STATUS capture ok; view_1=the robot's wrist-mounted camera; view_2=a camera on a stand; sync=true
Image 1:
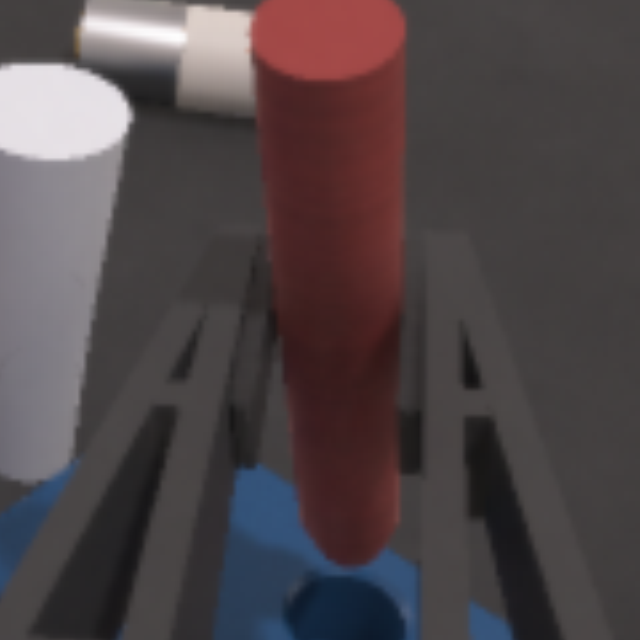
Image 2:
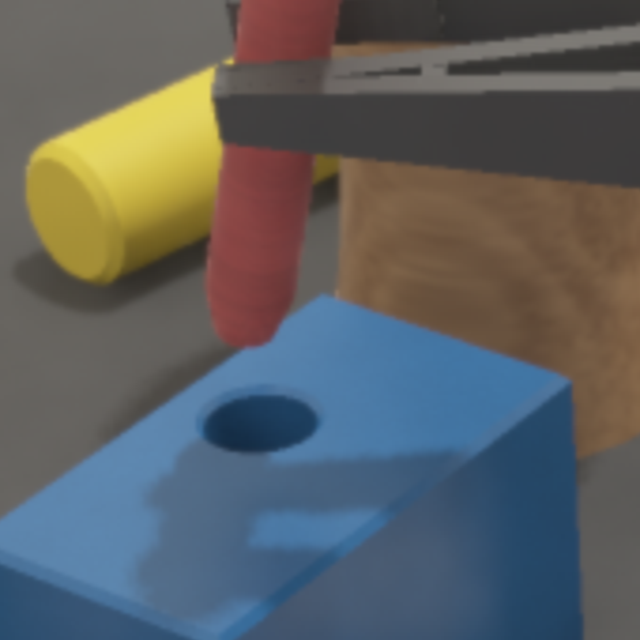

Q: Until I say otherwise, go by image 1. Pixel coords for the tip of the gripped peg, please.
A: (351, 537)

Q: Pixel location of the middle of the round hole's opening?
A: (348, 617)

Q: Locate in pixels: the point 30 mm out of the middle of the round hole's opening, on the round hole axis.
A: (395, 465)

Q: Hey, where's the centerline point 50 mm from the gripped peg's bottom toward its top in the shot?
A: (337, 277)

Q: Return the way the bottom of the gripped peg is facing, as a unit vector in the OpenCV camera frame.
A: [-0.02, 0.74, 0.67]

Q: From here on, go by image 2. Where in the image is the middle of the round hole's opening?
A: (260, 418)

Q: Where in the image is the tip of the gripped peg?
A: (245, 326)

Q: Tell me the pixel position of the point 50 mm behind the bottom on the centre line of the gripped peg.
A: (286, 28)

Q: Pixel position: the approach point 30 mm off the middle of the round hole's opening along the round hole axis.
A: (241, 220)

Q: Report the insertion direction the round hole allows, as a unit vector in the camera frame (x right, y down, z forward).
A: [0.03, 0.81, 0.58]

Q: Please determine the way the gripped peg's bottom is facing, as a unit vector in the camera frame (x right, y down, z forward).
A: [-0.17, 0.66, 0.73]

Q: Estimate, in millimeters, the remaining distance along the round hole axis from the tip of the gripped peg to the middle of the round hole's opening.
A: 16 mm

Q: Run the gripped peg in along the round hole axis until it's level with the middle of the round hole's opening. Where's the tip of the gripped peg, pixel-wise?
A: (254, 428)

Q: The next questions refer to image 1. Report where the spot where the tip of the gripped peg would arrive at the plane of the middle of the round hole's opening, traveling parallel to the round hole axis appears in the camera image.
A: (329, 611)

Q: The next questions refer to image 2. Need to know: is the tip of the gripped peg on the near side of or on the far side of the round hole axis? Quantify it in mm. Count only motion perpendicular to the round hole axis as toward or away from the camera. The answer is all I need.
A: Near side, 2 mm

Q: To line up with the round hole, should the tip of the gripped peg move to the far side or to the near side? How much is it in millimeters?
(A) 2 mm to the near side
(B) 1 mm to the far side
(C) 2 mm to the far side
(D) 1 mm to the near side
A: C

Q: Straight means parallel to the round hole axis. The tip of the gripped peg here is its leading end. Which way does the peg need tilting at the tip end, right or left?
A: Right

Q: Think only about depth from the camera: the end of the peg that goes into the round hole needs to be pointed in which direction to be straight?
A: Toward the camera

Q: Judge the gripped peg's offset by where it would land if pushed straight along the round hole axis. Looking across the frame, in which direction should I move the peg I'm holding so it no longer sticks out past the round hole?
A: To the right.
